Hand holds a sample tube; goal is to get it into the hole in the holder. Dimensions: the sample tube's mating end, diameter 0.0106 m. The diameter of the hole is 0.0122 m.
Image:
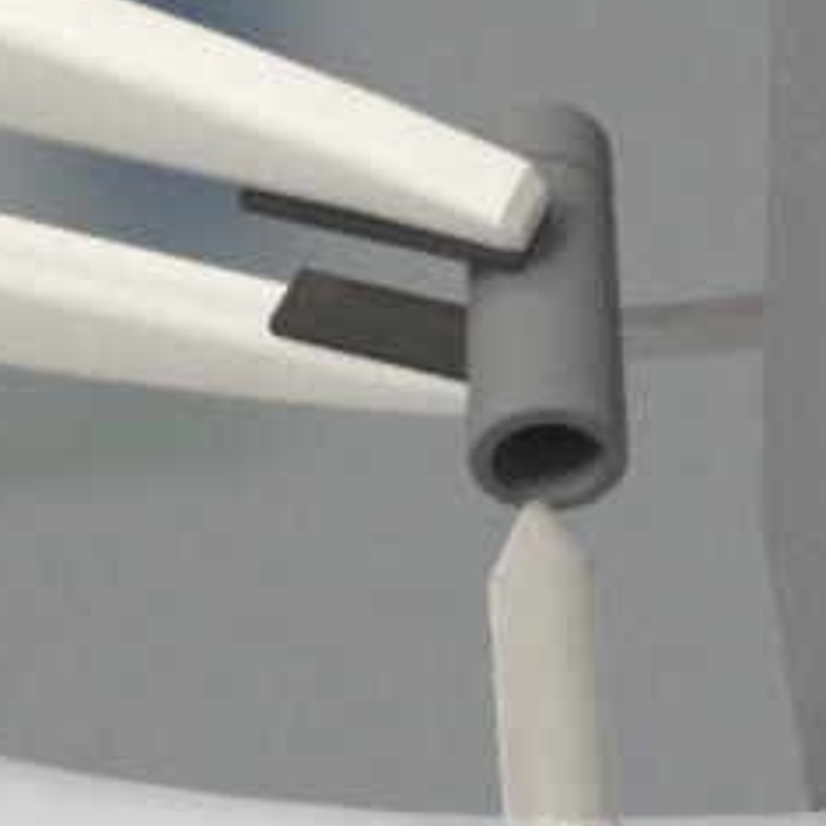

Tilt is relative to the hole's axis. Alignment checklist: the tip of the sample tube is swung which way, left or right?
left
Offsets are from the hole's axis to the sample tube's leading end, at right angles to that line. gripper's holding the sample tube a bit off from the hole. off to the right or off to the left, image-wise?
to the left
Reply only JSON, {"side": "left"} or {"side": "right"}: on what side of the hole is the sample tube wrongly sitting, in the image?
{"side": "left"}
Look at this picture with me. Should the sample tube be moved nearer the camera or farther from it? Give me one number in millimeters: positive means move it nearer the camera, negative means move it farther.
-2.5 mm
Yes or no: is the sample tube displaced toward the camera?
Yes
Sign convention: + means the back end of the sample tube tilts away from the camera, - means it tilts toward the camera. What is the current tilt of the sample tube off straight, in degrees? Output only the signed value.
+2
